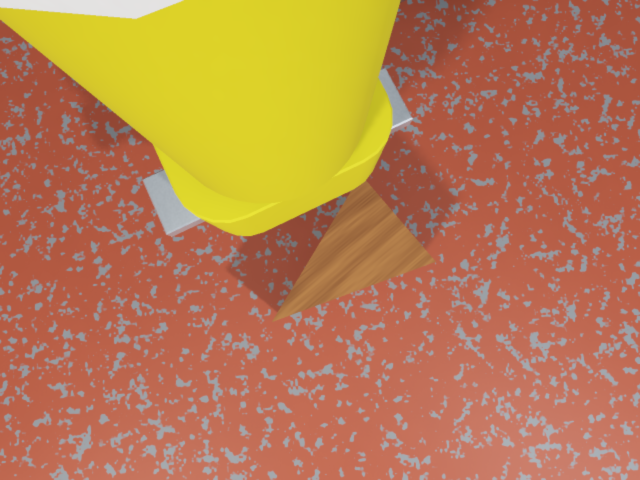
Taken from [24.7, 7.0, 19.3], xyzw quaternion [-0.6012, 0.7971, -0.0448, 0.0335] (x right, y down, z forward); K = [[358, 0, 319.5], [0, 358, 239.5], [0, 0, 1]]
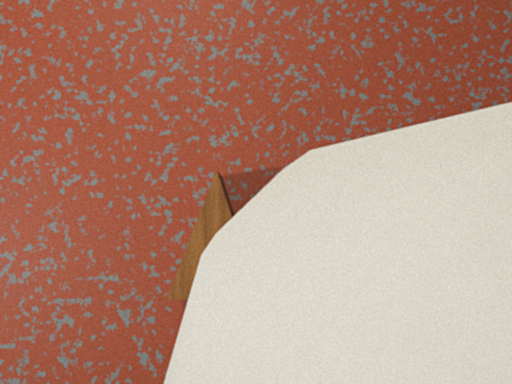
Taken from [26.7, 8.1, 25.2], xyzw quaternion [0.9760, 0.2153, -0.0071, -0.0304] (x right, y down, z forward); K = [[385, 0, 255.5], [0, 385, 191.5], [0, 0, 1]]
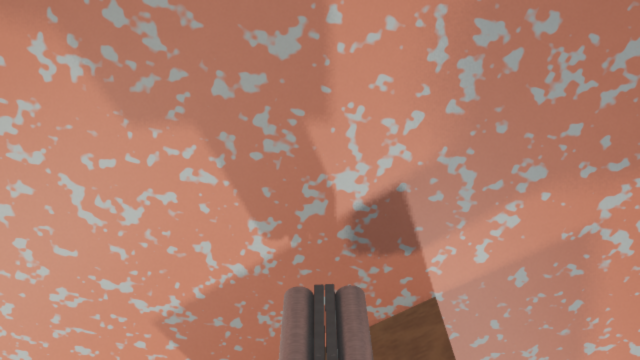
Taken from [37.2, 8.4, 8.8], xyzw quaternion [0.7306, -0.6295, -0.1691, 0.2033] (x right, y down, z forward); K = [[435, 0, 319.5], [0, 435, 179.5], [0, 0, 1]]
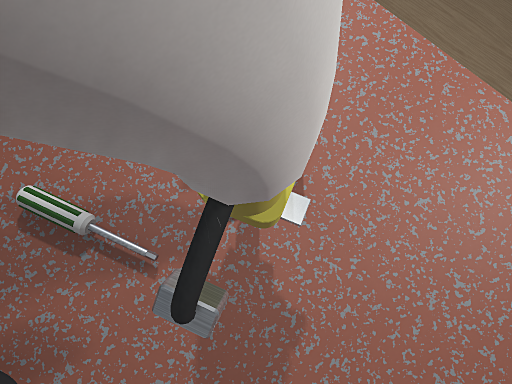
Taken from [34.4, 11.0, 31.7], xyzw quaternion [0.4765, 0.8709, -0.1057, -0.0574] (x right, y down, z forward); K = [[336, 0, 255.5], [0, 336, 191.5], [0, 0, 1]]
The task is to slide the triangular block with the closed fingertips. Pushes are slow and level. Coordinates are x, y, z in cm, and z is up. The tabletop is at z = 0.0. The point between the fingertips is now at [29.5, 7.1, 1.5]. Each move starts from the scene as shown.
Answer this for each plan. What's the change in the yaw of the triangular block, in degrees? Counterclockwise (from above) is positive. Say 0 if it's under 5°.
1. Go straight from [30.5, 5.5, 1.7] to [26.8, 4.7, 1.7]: -25
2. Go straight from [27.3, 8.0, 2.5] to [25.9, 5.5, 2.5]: 0
